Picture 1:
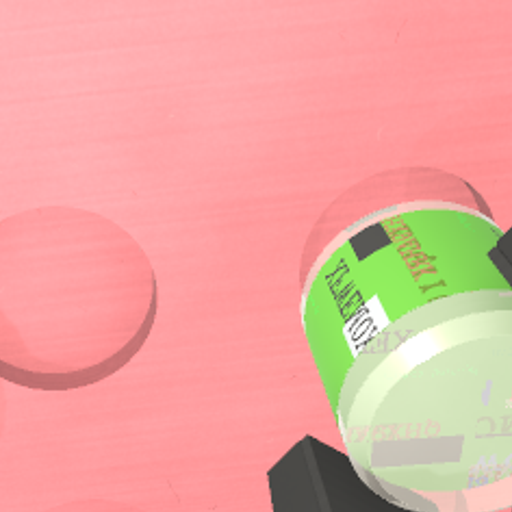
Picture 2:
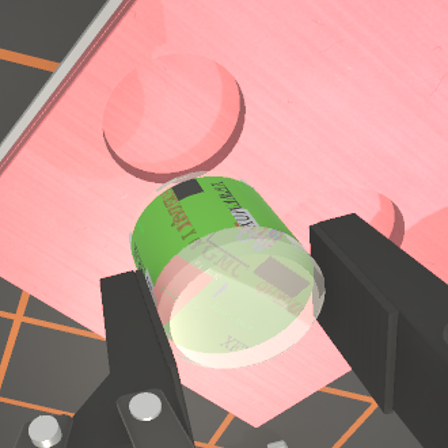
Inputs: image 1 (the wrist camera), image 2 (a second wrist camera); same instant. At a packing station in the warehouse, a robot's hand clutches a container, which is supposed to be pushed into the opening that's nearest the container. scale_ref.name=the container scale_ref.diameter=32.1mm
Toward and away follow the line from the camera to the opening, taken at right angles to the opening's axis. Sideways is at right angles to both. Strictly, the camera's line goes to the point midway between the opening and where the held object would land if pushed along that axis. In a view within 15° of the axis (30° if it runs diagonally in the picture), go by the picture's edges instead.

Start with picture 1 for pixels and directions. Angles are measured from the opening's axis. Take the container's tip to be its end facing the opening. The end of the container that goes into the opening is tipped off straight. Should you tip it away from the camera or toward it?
away

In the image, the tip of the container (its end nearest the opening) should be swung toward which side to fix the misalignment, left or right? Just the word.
left

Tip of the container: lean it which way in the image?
Left

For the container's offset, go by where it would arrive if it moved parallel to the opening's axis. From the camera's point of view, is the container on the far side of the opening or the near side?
The near side

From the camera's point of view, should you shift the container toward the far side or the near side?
The far side
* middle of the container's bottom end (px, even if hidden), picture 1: (404, 290)
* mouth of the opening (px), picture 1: (398, 263)
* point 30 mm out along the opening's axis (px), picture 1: (470, 340)
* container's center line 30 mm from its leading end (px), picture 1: (477, 419)
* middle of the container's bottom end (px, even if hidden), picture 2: (194, 227)
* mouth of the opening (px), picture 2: (172, 123)
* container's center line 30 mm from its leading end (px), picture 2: (239, 307)
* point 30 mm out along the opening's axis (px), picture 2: (190, 176)
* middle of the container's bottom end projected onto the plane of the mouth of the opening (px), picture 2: (177, 170)
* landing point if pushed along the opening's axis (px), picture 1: (342, 220)
